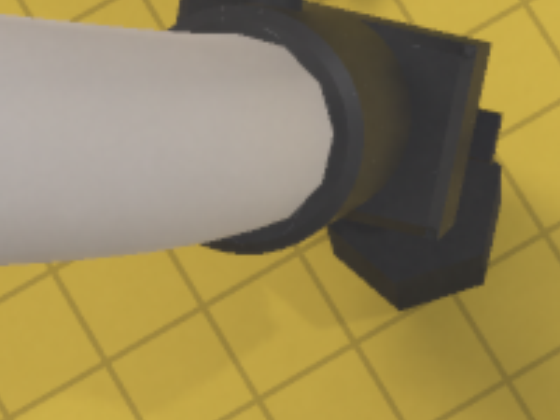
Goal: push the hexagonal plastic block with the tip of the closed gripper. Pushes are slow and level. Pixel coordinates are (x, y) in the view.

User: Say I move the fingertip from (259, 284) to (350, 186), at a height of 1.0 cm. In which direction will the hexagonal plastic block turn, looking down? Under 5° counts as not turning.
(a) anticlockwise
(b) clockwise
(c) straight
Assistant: b
